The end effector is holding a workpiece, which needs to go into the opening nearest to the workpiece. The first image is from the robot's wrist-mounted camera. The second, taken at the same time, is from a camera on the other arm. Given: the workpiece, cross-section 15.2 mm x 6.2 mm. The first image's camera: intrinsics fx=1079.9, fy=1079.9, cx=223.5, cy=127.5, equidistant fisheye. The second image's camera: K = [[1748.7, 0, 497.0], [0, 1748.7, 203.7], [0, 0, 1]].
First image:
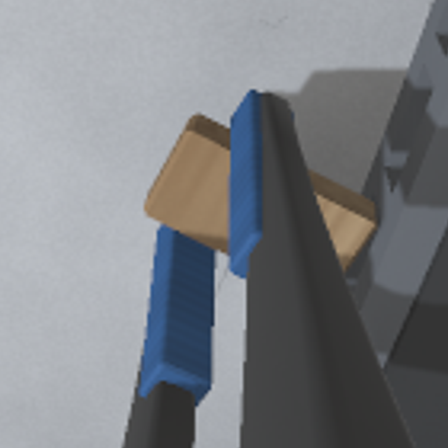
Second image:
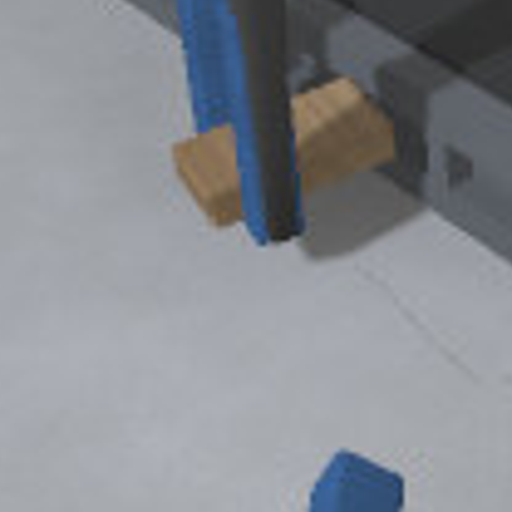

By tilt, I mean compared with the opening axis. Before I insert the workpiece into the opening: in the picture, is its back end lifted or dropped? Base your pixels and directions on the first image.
Lifted
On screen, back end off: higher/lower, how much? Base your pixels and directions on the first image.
Higher, 13°
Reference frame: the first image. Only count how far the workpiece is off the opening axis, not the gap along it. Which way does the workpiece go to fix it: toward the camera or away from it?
Away from the camera, 3.3 mm.
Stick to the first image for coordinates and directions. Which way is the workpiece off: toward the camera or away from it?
Toward the camera, 3.3 mm.
